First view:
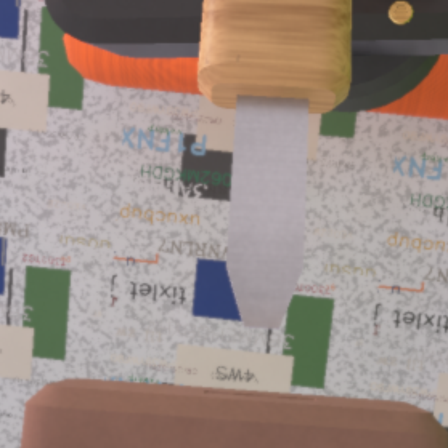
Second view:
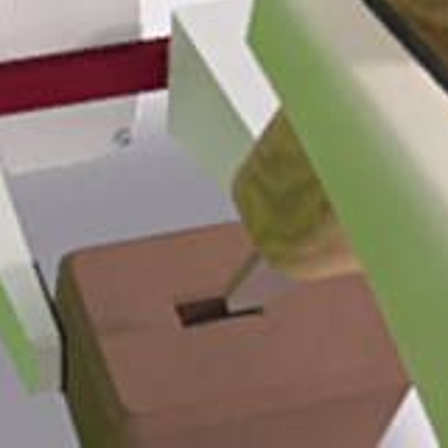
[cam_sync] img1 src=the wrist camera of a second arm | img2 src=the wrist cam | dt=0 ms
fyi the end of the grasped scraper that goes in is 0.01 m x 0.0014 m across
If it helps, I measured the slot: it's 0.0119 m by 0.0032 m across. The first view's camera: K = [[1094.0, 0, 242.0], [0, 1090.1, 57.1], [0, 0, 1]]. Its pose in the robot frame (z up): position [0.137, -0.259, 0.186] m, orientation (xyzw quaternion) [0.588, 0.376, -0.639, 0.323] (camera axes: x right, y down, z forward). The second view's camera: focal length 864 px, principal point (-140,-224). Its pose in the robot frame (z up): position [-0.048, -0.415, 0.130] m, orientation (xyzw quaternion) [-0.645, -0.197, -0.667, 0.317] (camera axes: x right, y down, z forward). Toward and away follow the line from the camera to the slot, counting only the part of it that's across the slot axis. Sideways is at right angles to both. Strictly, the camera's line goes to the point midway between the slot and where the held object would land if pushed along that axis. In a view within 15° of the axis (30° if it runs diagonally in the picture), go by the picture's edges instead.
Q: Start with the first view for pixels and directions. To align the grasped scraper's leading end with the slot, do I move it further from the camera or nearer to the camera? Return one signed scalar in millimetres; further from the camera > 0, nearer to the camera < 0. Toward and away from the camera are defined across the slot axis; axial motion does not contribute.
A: -4
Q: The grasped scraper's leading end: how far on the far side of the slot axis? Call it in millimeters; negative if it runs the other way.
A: 4
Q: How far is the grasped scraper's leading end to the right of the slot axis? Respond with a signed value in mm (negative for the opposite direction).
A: 0
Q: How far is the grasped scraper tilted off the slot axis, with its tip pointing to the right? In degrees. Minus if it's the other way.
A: 0.9
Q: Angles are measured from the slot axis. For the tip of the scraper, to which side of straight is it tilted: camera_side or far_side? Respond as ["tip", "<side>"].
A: ["tip", "camera_side"]
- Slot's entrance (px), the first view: (260,395)
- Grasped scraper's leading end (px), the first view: (261,327)
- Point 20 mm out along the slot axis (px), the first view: (270,230)
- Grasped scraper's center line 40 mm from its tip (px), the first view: (275,46)
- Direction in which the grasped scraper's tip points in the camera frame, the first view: [-0.06, 0.90, -0.43]
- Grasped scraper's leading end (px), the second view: (242,307)
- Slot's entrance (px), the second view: (215,306)
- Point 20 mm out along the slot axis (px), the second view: (239,227)
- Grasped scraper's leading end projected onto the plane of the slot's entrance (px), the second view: (232,336)
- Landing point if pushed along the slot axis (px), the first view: (257,393)
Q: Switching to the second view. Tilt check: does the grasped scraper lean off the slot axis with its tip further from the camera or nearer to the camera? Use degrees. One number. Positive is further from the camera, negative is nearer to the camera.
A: 7.6
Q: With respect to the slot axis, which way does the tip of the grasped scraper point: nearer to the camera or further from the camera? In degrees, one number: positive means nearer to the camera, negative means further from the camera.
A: -7.6
